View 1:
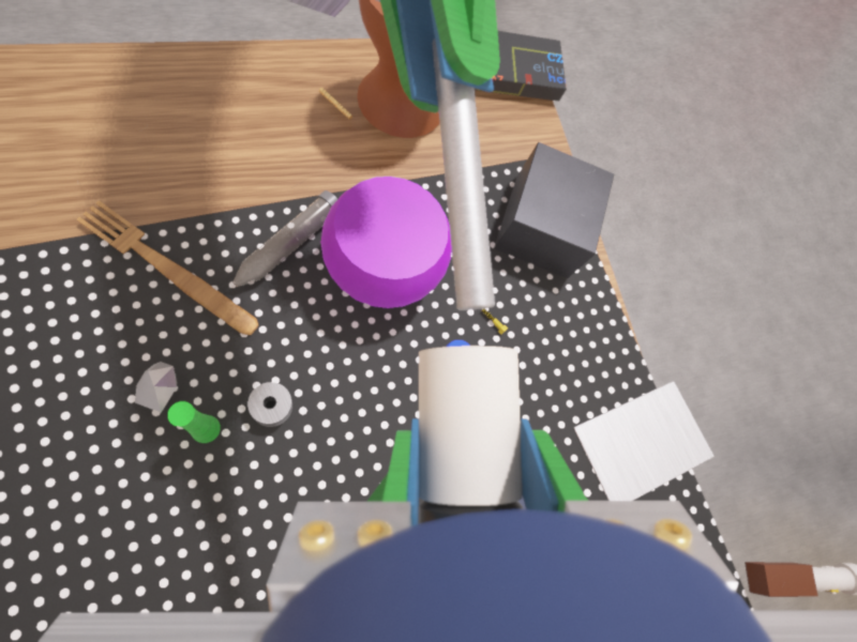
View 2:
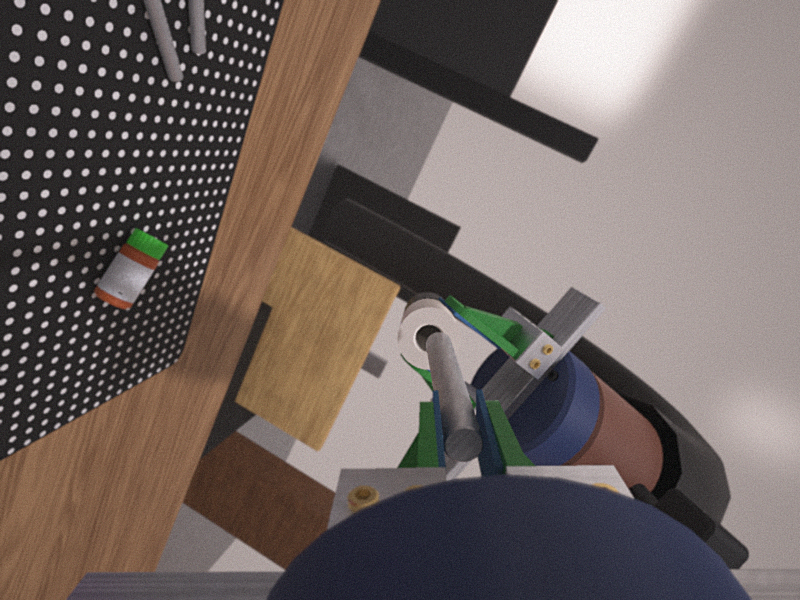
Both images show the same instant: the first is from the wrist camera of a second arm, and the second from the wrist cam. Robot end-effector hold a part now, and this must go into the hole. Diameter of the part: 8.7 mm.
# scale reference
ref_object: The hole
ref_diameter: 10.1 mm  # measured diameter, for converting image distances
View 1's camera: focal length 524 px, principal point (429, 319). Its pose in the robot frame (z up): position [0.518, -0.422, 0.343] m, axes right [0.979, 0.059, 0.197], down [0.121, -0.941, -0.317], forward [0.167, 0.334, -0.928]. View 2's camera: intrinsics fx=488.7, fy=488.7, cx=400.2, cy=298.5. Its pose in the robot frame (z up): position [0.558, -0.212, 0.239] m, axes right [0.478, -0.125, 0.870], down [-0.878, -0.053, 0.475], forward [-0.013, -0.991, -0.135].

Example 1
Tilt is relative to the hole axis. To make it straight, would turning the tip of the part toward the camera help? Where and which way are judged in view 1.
Yes
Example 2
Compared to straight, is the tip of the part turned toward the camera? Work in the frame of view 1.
No
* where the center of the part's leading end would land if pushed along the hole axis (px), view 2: (437, 338)
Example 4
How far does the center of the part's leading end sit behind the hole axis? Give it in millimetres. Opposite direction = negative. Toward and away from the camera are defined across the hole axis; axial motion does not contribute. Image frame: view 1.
-2
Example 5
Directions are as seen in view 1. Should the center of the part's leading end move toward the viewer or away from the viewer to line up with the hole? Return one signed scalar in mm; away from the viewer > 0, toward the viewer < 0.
2
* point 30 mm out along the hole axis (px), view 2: (430, 356)
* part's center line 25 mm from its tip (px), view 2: (445, 373)
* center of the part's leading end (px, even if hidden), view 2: (438, 344)
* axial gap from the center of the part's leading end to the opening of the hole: 10 mm
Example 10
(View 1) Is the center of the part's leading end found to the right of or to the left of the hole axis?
right
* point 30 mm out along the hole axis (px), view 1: (465, 229)
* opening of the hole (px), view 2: (429, 338)
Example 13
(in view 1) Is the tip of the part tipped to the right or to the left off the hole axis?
right
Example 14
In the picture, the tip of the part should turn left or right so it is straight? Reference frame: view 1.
left
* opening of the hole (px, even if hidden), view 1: (467, 352)
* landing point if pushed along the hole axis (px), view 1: (477, 351)
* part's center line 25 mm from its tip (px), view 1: (466, 201)
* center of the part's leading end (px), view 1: (476, 308)
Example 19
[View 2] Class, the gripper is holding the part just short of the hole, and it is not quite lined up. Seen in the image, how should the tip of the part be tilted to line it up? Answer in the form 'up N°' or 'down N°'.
down 9°
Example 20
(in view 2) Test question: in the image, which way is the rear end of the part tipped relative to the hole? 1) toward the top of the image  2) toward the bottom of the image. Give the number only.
2
